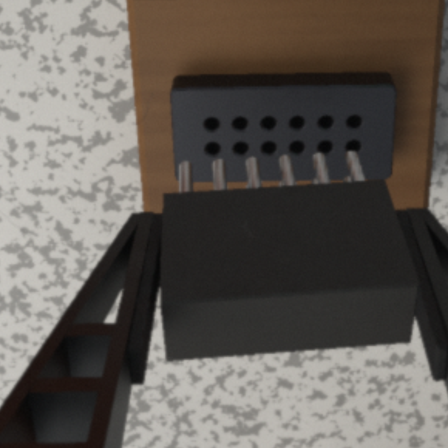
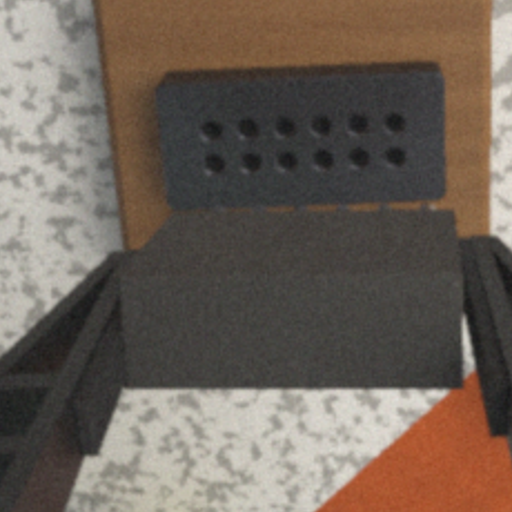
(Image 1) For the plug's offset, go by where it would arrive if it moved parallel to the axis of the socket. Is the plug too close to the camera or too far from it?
Too close
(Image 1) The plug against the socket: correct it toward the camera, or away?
away
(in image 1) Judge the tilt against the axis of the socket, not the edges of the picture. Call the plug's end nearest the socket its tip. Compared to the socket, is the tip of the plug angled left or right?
Left.
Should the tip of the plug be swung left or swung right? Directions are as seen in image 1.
It should be swung right.
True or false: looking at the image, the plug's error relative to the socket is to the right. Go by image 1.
False
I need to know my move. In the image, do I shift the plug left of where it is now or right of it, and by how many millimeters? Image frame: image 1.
Right of it, 2.8 mm
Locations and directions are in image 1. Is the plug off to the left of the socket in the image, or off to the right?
It's off to the left.
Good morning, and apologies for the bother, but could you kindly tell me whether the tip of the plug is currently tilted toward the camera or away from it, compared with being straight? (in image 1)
Toward
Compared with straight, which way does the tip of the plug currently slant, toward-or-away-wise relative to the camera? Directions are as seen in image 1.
Toward the camera
